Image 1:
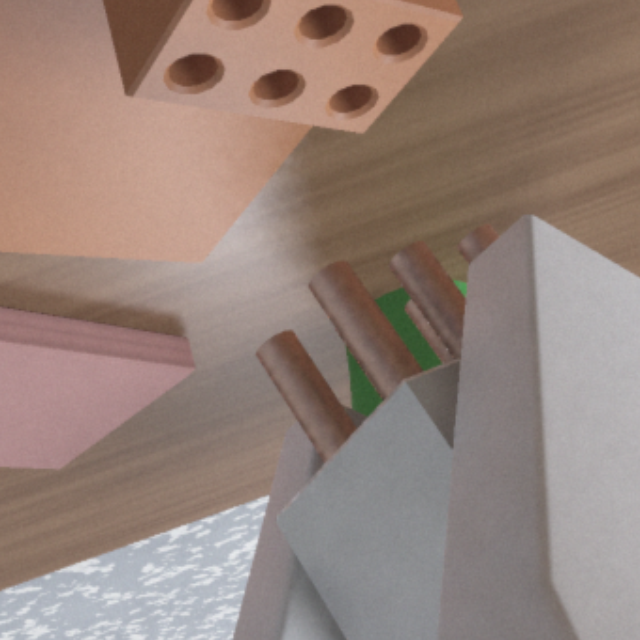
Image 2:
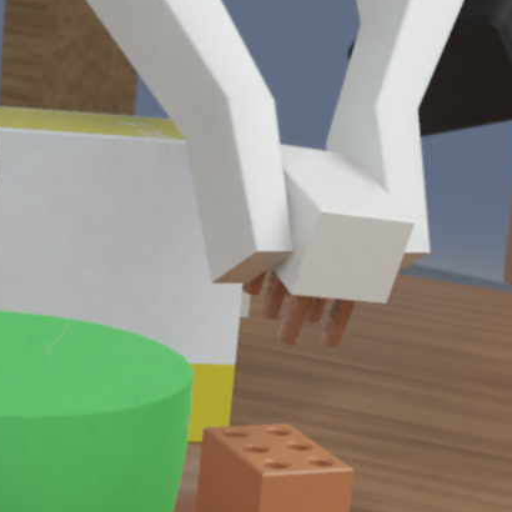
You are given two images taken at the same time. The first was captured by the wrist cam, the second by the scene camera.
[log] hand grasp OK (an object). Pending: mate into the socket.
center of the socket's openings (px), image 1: x=300, y=58
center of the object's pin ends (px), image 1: x=379, y=288
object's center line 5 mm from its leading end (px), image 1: x=416, y=341
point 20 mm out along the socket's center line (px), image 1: x=369, y=258
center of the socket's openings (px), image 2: x=276, y=446
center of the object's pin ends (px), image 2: x=289, y=316
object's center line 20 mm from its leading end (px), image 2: x=326, y=208
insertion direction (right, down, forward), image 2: [-0.10, 0.98, 0.16]
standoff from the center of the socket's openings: 22.5 mm
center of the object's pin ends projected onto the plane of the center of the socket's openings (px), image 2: x=276, y=447
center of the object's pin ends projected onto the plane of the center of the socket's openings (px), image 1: x=300, y=60
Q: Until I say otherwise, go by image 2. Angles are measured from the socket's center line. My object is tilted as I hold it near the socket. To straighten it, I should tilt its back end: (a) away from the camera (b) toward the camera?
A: a
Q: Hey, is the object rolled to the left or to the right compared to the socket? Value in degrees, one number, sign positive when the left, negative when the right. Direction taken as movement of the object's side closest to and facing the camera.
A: 0
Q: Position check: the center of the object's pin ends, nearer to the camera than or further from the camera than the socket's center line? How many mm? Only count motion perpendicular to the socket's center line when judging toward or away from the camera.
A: nearer, 0.2 mm
